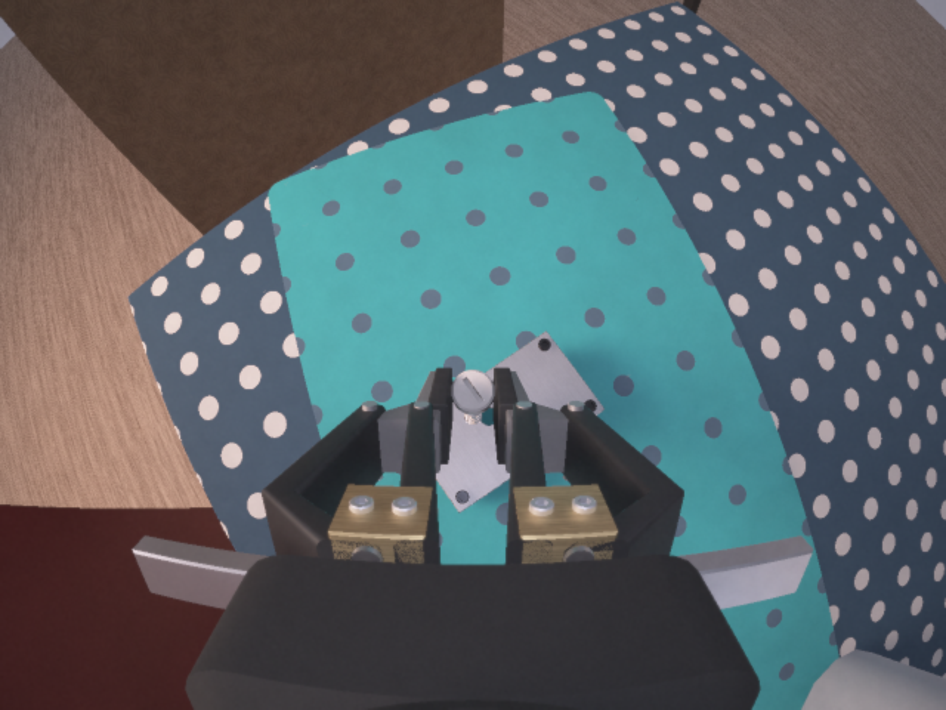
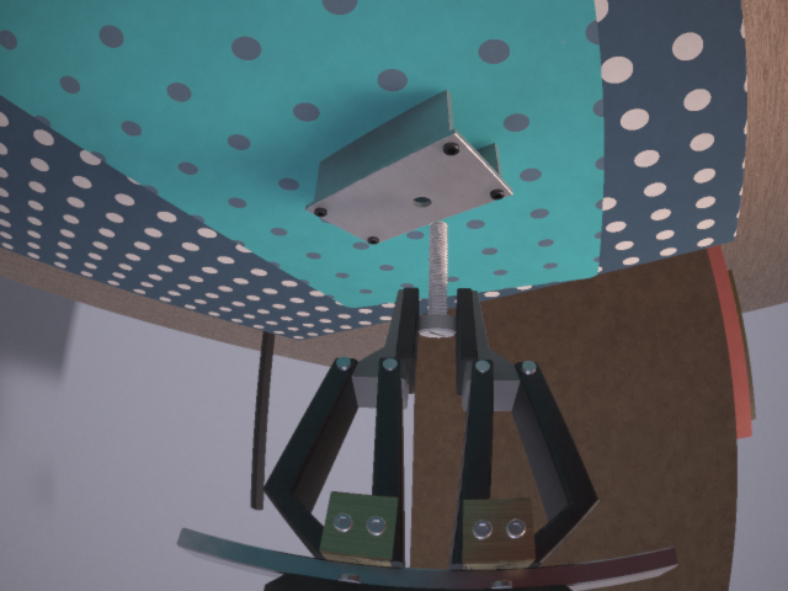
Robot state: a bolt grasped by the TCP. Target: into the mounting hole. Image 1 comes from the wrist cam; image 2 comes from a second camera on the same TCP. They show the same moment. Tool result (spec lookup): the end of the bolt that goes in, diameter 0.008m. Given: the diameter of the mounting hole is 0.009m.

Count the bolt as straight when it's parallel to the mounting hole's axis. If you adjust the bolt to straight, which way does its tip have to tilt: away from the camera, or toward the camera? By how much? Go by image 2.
Away from the camera, 3 degrees
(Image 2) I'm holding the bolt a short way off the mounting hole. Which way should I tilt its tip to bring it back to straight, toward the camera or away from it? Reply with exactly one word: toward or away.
away
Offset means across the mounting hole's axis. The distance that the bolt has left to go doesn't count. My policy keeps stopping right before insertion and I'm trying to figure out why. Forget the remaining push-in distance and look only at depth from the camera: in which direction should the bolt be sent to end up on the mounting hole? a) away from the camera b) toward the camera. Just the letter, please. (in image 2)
a
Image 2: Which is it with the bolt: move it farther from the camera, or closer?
Move it farther from the camera, 1.8 mm.
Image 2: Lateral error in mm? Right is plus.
7.3 mm
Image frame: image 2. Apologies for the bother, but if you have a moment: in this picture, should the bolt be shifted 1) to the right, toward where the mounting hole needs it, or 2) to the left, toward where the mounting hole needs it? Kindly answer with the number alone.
2
